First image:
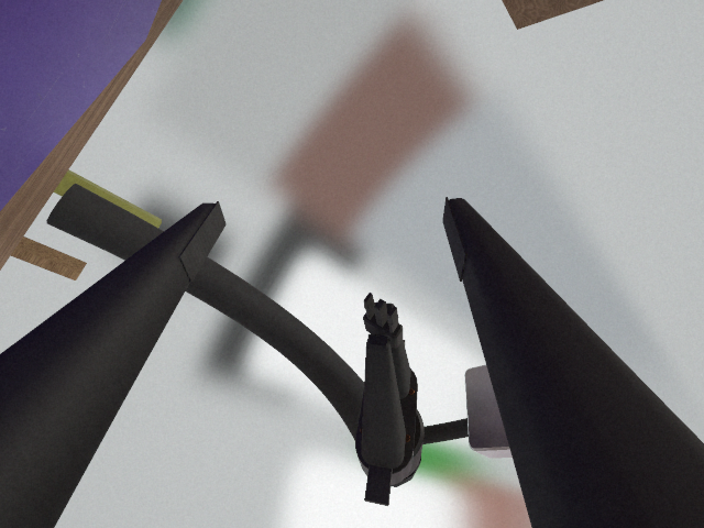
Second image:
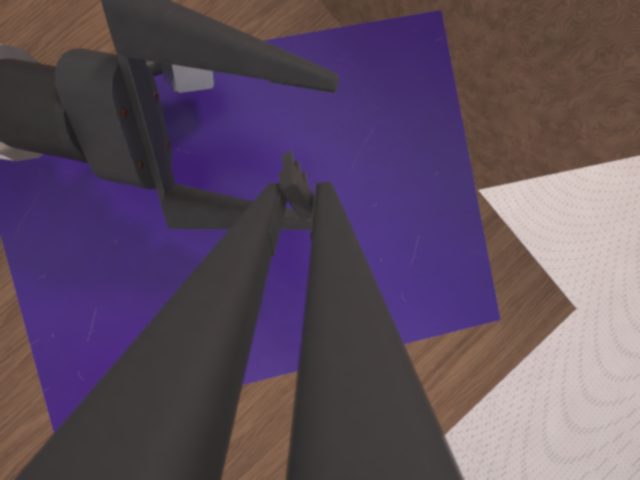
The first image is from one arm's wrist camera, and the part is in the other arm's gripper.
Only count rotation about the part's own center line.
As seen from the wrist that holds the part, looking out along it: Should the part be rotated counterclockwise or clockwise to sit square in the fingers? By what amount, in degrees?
clockwise, 26°
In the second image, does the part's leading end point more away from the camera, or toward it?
away
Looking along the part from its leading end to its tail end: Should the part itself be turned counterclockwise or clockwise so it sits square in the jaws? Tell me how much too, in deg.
counterclockwise, 26°
